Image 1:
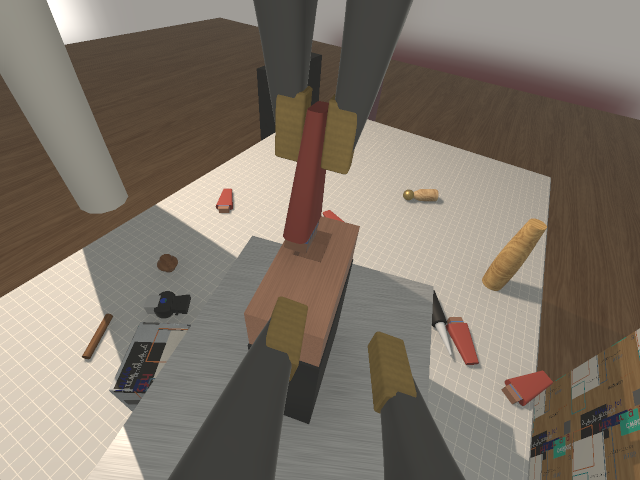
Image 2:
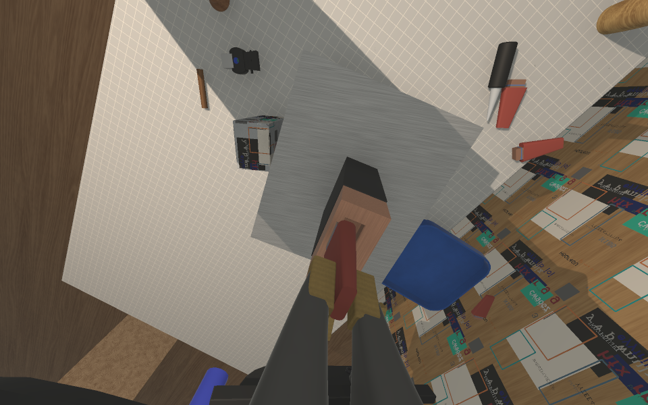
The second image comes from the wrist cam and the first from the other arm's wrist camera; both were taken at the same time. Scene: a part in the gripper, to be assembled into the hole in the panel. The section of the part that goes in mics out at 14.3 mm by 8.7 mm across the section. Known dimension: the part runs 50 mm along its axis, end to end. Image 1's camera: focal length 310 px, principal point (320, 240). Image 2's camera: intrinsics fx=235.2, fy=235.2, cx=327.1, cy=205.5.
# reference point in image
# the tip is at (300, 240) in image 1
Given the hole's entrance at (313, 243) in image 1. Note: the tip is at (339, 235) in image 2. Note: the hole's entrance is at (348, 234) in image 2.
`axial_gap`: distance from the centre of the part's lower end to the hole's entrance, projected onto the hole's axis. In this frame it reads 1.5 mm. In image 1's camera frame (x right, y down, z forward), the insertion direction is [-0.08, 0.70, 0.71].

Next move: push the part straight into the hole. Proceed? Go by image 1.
Not yet. Tilt the part's tail end 4° to the left and 8° toward the viewer, pivoting on its tip. Move the part 0.0049 m to the right. Then slide it straight in.
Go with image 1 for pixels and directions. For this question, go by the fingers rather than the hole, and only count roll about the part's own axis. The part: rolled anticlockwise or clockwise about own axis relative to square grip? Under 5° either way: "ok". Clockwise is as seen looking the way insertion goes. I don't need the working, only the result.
ok
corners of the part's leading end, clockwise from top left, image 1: (296, 228), (315, 234), (305, 254), (284, 247)
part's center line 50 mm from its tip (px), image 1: (320, 107)
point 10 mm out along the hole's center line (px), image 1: (314, 224)
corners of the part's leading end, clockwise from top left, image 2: (336, 221), (351, 227), (341, 249), (326, 244)
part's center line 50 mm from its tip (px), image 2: (343, 303)
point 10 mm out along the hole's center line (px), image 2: (348, 245)
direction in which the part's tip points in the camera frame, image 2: [0.02, -0.30, 0.95]
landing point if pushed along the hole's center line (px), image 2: (339, 234)
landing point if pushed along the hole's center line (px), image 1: (300, 243)
